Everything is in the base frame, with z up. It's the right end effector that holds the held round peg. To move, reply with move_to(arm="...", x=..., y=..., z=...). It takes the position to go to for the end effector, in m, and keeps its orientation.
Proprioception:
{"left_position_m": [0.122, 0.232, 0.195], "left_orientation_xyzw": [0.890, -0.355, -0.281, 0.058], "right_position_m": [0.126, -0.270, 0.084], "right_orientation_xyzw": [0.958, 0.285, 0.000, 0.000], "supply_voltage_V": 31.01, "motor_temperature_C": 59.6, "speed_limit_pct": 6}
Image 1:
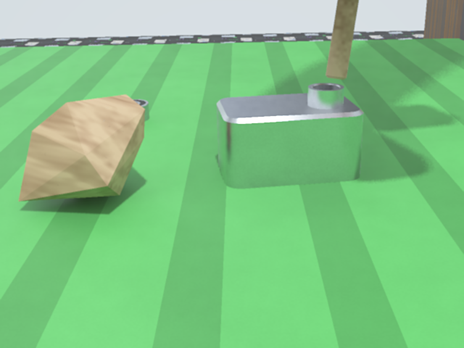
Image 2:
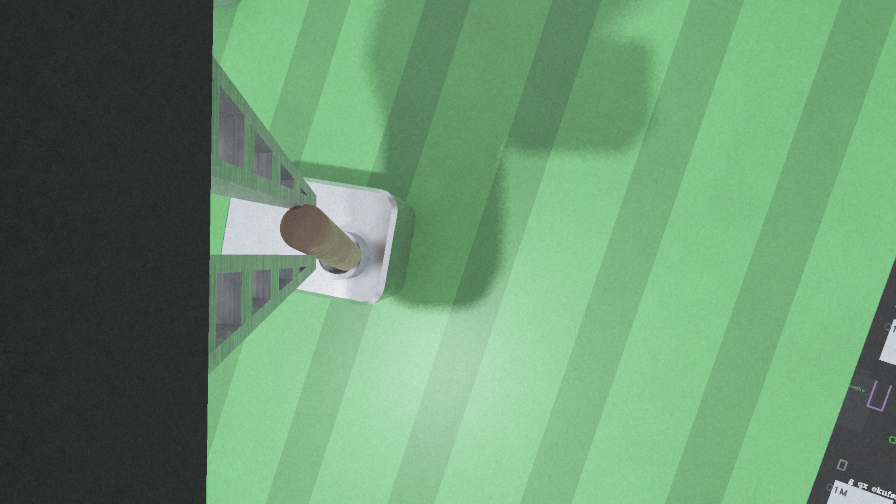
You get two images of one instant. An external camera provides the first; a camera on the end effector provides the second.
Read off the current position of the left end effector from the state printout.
[0.122, 0.232, 0.195]
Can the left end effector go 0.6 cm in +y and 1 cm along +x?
move_to(arm="left", x=0.132, y=0.238, z=0.195)
